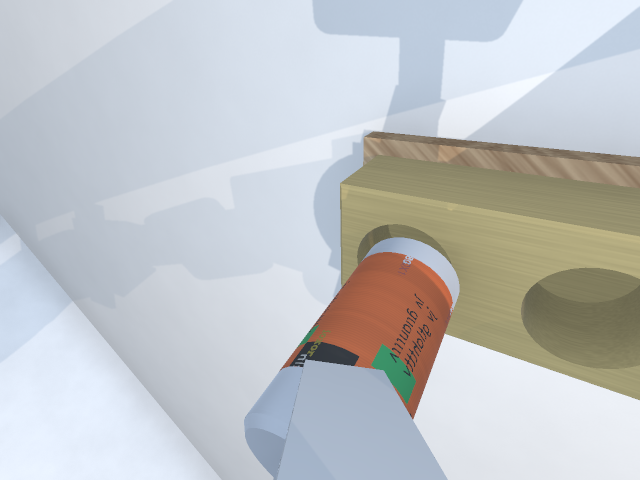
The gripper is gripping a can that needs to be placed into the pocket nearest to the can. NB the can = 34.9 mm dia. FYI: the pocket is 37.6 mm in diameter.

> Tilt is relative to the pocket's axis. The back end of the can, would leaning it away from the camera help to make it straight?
No
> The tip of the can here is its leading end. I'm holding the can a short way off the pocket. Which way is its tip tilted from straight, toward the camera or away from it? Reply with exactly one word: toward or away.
toward
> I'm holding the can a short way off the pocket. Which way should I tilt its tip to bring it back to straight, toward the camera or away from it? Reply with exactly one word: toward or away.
away
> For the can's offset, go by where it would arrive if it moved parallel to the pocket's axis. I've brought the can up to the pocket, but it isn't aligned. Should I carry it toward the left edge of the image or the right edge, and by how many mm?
The left edge, 4 mm
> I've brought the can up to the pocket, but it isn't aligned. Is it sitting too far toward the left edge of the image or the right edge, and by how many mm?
The right edge, 4 mm
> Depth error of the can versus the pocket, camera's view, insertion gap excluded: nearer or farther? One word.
nearer
